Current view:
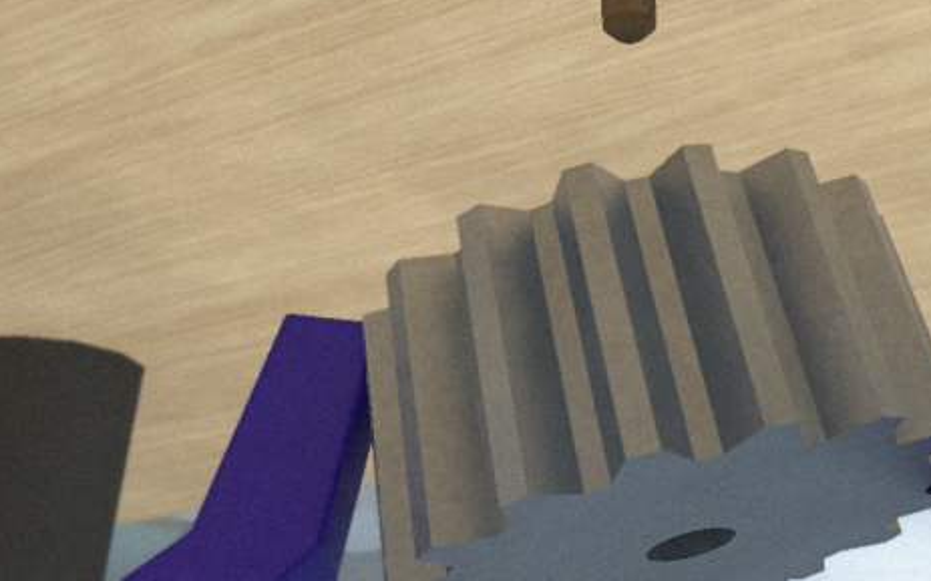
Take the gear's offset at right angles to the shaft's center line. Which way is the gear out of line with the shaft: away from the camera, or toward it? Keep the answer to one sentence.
It is out of line away from the camera.
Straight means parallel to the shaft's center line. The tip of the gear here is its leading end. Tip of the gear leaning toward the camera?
No
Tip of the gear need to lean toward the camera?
Yes
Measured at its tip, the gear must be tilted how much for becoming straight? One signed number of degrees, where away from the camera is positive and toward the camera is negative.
-6°
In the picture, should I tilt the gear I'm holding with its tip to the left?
No
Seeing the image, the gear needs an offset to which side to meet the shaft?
The right
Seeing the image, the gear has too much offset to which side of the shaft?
The left
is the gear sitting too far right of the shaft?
no
